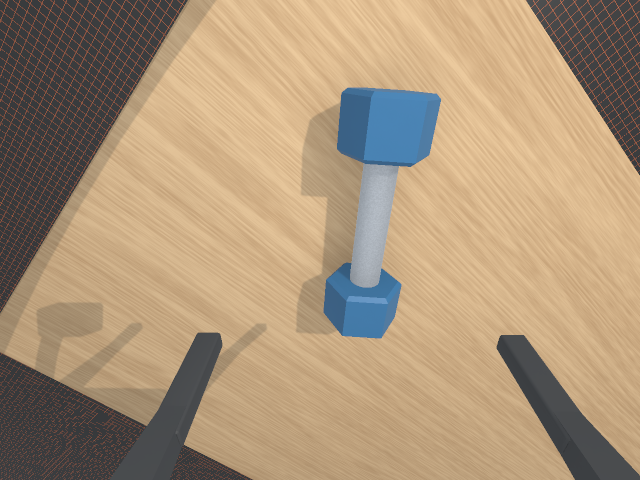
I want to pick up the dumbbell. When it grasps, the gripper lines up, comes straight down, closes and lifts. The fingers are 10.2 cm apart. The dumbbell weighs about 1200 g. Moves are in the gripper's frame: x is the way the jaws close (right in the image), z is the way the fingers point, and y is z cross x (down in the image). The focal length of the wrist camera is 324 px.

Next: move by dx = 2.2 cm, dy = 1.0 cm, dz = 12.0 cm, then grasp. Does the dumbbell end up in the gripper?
No

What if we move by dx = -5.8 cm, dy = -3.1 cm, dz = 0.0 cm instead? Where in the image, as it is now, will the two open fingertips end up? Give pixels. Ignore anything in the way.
(38, 269) and (339, 269)

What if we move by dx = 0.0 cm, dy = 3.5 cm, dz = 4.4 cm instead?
(255, 327) and (444, 328)

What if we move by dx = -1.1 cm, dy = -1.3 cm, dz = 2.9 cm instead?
(212, 267) and (448, 268)

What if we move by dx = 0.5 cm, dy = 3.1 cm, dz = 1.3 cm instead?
(252, 368) and (479, 370)

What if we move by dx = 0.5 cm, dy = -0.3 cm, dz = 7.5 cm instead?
(268, 240) and (447, 240)

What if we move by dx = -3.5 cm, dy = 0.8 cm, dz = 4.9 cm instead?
(185, 282) and (380, 283)

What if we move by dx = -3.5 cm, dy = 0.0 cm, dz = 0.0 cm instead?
(132, 338) and (402, 340)
